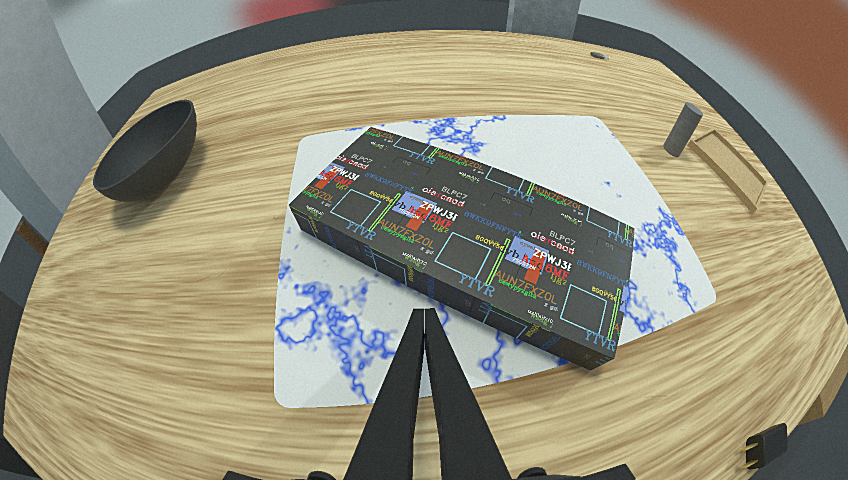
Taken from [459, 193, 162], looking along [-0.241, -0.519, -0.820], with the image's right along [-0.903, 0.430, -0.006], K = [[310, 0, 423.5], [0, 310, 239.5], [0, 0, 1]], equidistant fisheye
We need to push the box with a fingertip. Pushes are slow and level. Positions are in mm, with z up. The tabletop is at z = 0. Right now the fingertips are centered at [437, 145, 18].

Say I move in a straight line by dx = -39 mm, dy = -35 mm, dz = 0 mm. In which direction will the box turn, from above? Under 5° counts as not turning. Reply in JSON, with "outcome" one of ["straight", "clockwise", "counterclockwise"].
{"outcome": "straight"}
